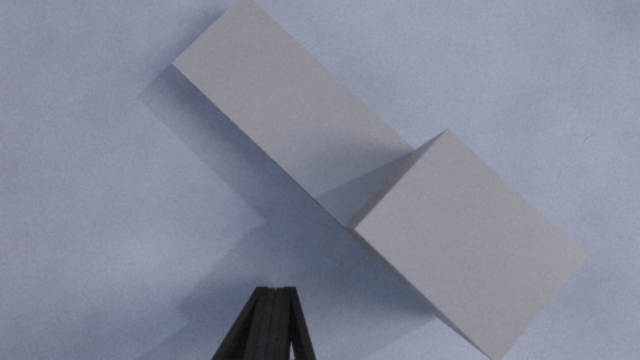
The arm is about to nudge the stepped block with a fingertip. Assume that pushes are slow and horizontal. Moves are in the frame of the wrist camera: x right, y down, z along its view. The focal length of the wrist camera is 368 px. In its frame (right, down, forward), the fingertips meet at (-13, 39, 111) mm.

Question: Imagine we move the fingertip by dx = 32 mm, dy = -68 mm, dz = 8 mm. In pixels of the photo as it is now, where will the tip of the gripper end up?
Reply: (378, 90)

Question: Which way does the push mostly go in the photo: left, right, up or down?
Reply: up

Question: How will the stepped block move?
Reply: It slides, and turns clockwise by about 45° (seen from above).
